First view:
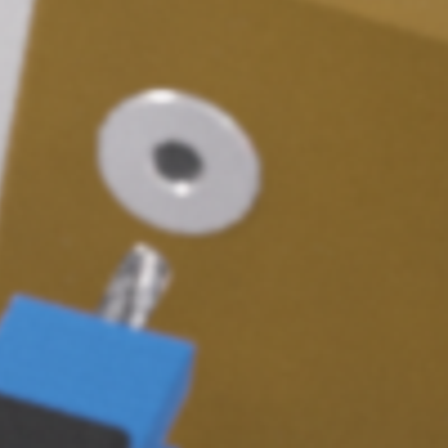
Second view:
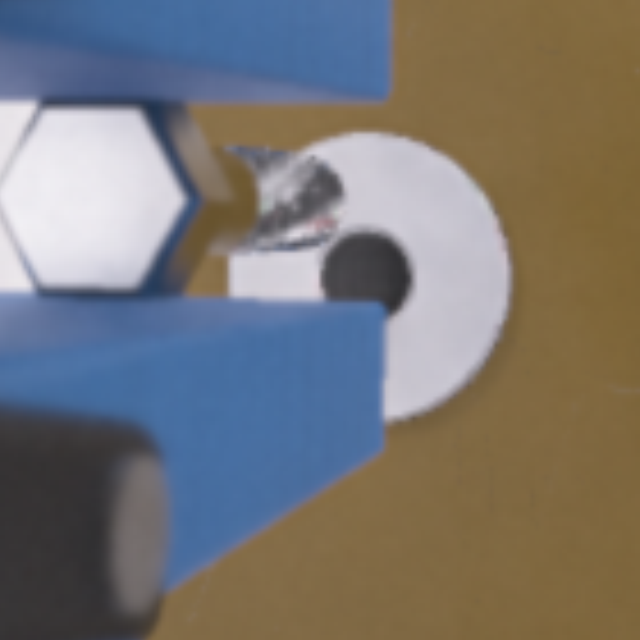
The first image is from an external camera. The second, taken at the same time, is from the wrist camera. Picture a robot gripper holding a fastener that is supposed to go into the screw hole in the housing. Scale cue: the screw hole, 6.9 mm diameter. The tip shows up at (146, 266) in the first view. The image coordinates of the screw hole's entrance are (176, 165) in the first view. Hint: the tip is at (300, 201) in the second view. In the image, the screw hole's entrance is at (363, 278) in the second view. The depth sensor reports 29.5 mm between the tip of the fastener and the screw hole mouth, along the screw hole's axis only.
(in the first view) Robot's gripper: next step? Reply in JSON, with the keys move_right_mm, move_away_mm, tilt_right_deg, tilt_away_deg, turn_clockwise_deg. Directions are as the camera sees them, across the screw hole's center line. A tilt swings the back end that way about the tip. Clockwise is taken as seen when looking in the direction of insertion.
{"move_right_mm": -2.9, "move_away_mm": 5.8, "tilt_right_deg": -1, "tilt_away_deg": -1, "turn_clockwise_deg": 0}
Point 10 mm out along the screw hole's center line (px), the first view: (153, 205)
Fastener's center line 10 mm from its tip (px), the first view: (123, 311)
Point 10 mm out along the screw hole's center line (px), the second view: (323, 277)
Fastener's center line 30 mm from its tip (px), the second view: (118, 198)
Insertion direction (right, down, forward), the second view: [0.38, 0.04, 0.92]
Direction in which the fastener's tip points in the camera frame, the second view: [0.36, 0.00, 0.93]
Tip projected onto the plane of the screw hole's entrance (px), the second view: (423, 215)
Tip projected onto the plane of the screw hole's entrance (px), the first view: (213, 145)
